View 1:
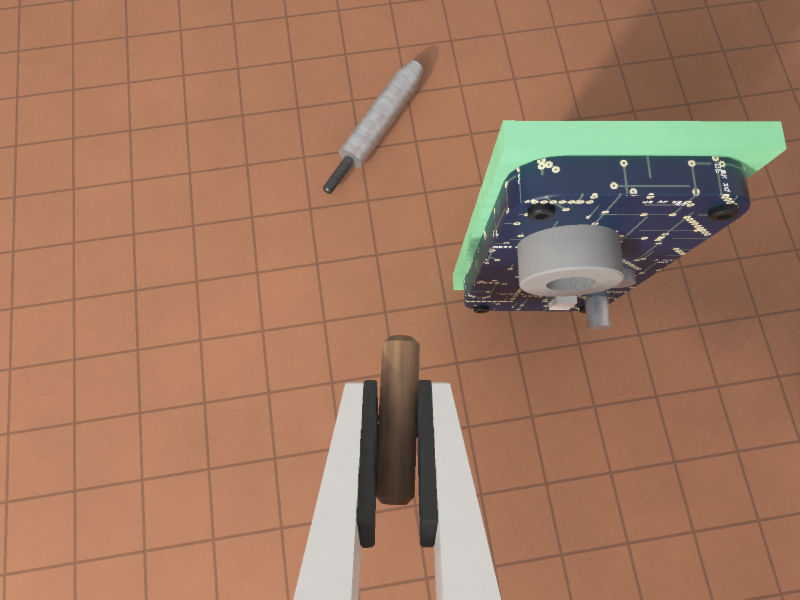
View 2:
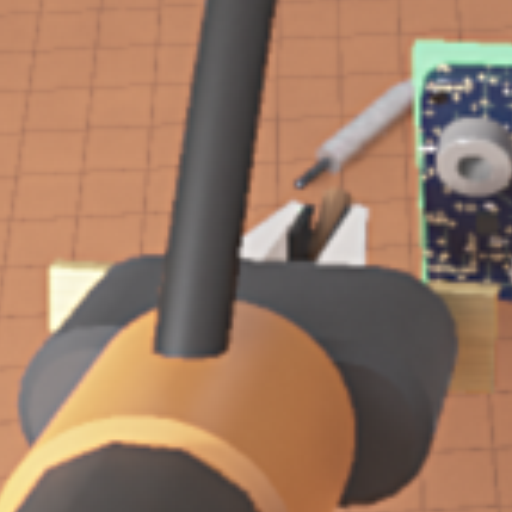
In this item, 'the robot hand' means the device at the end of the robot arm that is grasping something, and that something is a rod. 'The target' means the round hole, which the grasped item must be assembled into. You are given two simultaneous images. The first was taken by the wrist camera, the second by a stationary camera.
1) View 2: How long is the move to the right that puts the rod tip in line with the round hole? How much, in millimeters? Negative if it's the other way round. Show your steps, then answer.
Tip at (338, 194), round hole at (474, 168)
Gap along the axis ≈ 10.6 mm
Pushed straight in, it lands at (344, 166)
Its miss has a component of 127.8 px to the left
Scale that way ≈ 3.85 px/mm
Offset = 127.8 / 3.85 = 33.2 mm
So: 33.2
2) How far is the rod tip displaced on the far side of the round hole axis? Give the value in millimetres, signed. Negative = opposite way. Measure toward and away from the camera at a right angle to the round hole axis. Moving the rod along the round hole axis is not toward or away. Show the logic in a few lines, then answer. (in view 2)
View 2: tip at (338, 194), round hole at (474, 168)
View 1: tip at (401, 337), round hole at (570, 284)
Let g be the gap along the axis, d the offset away from view 2's camera, and s the offset to the right in view 2
s ≈ -33.2 mm
In view 2 it looks 11.7 mm out along the axis: 0.69 g + 0.72 d + 0.03 s = 11.7
In view 1 it looks 7.8 mm out along the axis: 0.96 g + 0.24 d + 0.13 s = 7.8
Solving: g = 10.8 mm, d = 7.3 mm
So: 7.3
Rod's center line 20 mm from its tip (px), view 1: (396, 440)
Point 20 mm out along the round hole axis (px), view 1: (579, 384)
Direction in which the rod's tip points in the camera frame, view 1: [0.05, -0.97, 0.25]
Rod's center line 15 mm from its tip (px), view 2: (327, 235)
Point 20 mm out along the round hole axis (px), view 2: (466, 222)
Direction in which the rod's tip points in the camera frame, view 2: [0.11, -0.65, 0.76]
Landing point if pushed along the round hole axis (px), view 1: (401, 286)
